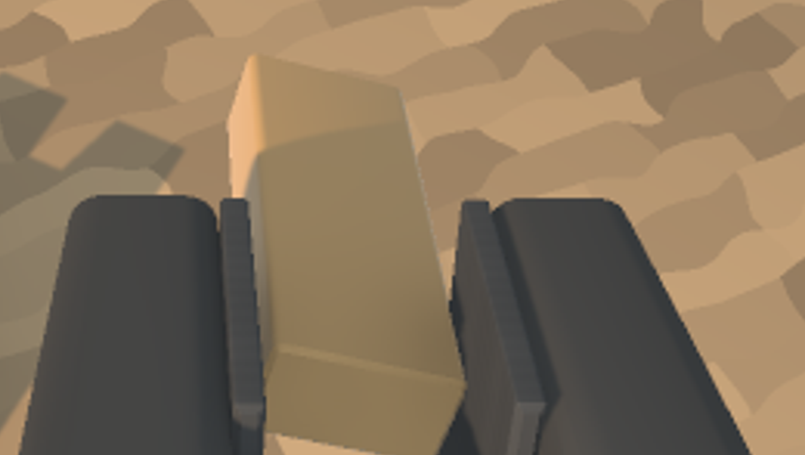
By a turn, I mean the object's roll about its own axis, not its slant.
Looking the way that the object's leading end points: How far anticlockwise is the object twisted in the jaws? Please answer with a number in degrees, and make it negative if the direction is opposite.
-14

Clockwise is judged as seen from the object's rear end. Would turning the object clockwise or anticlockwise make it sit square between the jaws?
Anticlockwise

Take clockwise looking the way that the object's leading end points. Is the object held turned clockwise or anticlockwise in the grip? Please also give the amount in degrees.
Clockwise, 14°

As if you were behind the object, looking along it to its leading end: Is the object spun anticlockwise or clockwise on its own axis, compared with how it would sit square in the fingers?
Clockwise
